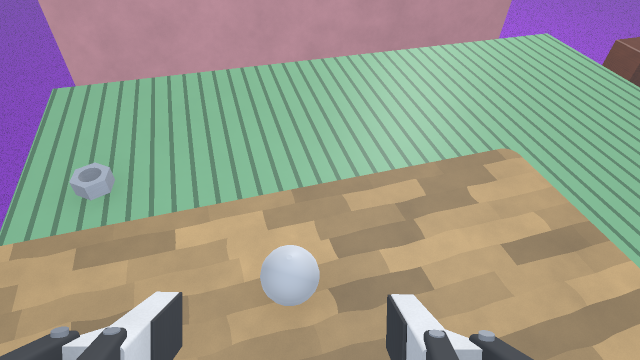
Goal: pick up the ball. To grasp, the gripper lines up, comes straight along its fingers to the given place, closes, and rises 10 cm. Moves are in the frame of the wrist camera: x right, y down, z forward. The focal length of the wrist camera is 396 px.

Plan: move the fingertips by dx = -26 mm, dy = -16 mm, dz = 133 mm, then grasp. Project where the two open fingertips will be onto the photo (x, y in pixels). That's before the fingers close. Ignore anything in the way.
(209, 234) and (321, 235)

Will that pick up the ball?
No

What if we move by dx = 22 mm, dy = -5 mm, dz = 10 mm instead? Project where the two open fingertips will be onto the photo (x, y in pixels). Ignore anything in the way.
(241, 298) and (432, 299)

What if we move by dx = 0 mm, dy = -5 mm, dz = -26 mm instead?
(155, 330) and (399, 332)

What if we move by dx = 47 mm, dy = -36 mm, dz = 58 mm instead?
(303, 217) and (453, 219)
